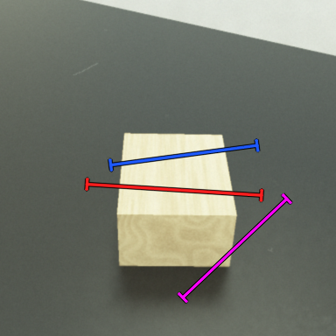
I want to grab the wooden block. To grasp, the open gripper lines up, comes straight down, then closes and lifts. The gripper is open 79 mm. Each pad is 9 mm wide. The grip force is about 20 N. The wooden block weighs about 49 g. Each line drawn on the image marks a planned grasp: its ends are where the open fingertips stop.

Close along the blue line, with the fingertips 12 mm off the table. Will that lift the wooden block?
No
